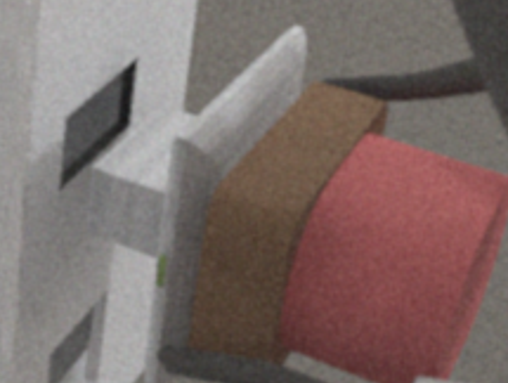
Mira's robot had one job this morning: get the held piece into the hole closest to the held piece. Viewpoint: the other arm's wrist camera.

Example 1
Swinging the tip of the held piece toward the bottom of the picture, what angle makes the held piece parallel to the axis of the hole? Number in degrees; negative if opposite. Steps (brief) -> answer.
Tip at (124, 166)
50 mm back along its center line: (438, 275)
If it were straight, that would be at (440, 272)
The difference has a component of 3.4 px toward the bottom of the picture
At about 7.07 px/mm, that's 3.4 / 7.07 = 0.5 mm
Its rear end leans asin(0.5 / 50) = 1° that way, so its tip points toward the top of the picture
Answer: 1

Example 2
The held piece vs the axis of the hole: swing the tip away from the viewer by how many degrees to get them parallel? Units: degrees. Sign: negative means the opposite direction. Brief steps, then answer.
If it were straight, the held piece would be seen about 71° from end-on
It's seen about 69° from end-on
Its rear end leans 71 - 69 = 2° toward the viewer, so its tip points away from the viewer
Answer: -2

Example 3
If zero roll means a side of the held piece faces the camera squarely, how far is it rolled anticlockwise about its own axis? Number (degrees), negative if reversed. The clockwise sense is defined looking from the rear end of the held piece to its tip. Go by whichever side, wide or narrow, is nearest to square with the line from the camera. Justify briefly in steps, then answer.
Across its tip, its midline runs from (121, 195) to (127, 136)
Square to the camera, that would run from (112, 199) to (135, 133)
So it's rolled about 33° anticlockwise
Answer: 33

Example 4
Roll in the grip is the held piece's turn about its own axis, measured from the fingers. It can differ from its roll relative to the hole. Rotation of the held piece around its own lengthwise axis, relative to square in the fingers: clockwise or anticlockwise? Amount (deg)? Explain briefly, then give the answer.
Across its tip, its midline runs from (121, 195) to (127, 136)
Square in the fingers, that would run from (128, 185) to (119, 145)
So it's rolled about 27° clockwise
Answer: Clockwise, 27°

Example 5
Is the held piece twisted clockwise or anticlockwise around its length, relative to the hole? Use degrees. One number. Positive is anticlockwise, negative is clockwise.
0

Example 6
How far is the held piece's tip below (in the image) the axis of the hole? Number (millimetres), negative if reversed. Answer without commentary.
5.5

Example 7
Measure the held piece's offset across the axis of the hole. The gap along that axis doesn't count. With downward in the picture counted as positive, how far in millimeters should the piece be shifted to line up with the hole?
-5.5 mm

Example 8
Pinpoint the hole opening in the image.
(100, 121)

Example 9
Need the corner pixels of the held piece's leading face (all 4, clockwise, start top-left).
(92, 166), (159, 107), (152, 165), (86, 228)

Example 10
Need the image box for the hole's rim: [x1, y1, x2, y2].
[59, 56, 138, 191]

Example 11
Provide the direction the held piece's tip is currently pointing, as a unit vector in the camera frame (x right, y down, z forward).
[-0.86, -0.28, 0.42]

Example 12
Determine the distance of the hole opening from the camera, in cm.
20.4 cm

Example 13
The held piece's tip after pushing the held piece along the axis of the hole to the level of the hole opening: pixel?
(89, 154)
